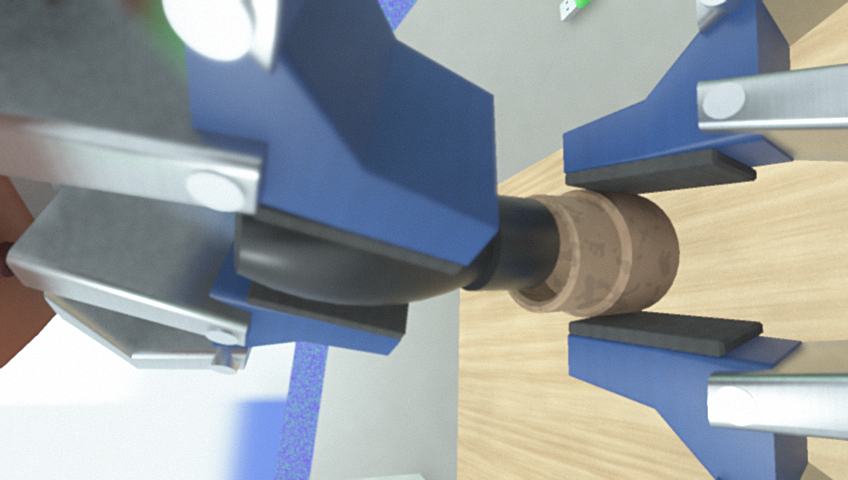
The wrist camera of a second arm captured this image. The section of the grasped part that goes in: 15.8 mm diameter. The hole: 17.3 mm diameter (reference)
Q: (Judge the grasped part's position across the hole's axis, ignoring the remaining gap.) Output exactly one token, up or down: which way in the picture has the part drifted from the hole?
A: up
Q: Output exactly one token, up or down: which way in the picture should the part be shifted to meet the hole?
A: down
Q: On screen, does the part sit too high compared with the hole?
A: Yes
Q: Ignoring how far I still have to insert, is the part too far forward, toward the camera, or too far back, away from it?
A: It's too far forward.
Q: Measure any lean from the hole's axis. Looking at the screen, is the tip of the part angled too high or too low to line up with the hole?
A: Too low
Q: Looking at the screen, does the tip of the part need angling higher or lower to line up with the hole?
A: Higher
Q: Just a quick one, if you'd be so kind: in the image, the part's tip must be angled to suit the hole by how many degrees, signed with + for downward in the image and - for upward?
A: -2°
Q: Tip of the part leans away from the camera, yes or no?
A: Yes
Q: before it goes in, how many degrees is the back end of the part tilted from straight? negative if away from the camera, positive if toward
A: +2°
